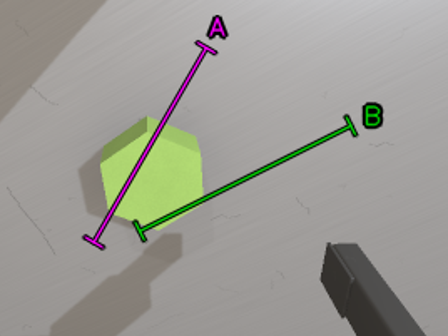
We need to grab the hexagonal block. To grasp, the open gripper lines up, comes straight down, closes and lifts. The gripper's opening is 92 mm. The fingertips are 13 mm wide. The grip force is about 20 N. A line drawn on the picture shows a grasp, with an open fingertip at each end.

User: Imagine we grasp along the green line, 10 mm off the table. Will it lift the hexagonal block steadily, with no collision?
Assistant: No
